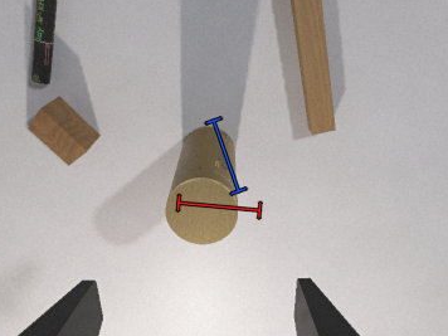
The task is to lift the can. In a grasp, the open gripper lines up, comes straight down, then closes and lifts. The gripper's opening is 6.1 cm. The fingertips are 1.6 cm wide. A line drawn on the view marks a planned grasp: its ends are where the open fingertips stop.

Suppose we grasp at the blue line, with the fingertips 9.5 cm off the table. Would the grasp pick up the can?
No.
